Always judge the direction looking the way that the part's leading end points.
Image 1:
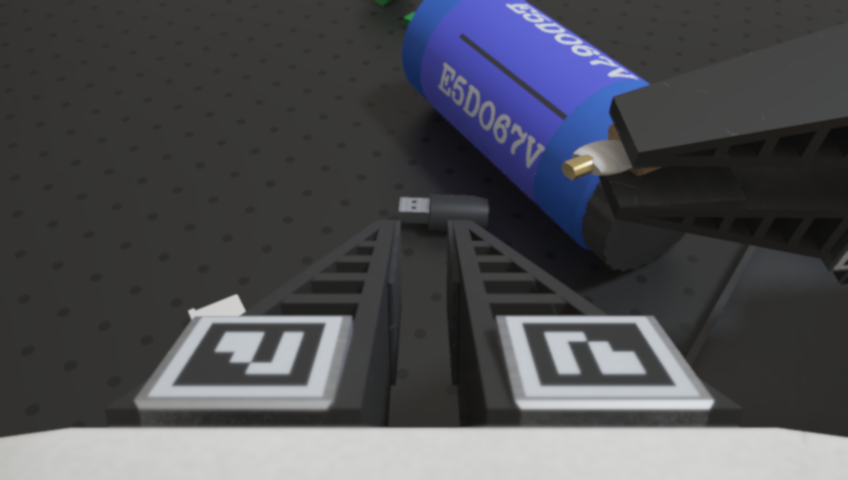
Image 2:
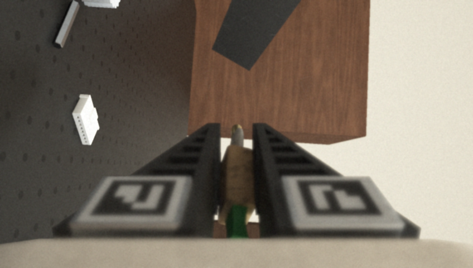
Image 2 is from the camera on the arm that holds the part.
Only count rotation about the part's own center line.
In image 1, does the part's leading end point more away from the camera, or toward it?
Toward
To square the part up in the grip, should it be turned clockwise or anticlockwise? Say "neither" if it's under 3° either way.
Anticlockwise
